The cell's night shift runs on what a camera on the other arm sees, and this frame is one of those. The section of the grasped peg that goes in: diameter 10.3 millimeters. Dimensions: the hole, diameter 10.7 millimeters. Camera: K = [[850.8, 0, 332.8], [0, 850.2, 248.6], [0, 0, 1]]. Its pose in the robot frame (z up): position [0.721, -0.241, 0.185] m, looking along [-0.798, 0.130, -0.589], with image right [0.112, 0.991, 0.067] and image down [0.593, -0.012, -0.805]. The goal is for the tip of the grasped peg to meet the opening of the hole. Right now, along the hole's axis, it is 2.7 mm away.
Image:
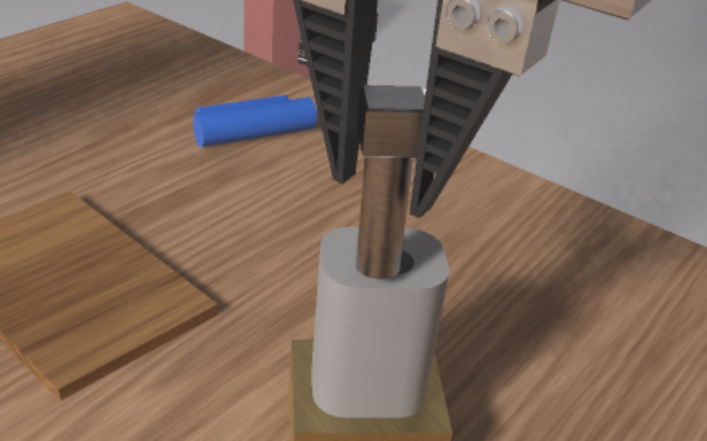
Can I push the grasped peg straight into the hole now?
No. Swing the grasped peg's back end 3° nearer to the camera, pivoting on its lower end. Shift the grasped peg 3 mm to the right and 7 mm further from the camera. Then guide it straight in.
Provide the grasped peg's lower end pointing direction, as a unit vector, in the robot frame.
[0.06, 0.00, -1.00]
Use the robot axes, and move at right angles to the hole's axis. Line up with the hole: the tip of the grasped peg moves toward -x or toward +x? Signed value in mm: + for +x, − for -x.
-6
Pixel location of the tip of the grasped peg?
[377, 266]
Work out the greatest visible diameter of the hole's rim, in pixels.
45 px
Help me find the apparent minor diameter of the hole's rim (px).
27 px
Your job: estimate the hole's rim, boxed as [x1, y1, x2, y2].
[369, 247, 414, 274]
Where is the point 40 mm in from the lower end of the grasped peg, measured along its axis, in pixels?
[394, 105]
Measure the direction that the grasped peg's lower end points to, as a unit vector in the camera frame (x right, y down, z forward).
[-0.06, 0.84, 0.54]
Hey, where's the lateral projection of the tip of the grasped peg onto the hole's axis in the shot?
[393, 251]
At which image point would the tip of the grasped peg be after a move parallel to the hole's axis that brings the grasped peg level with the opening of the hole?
[376, 275]
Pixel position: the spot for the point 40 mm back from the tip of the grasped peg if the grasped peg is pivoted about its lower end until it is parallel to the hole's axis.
[396, 110]
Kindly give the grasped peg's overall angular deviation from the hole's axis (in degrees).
3°
